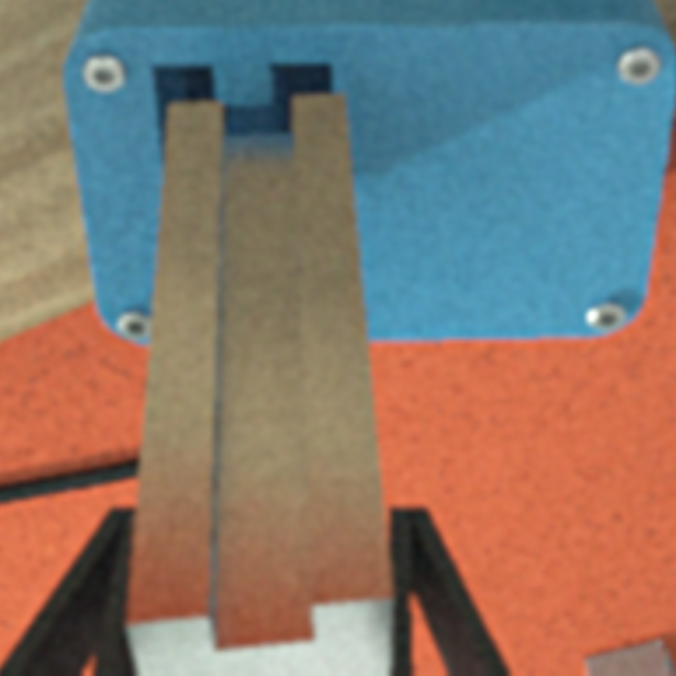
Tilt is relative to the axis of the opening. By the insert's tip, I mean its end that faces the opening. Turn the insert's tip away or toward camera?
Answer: away

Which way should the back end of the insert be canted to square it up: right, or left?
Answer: It should be canted left.

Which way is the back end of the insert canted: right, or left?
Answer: It's canted right.

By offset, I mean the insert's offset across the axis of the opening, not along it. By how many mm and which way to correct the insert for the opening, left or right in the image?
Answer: 2.1 mm left

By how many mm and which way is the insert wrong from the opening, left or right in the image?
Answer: 2.1 mm right
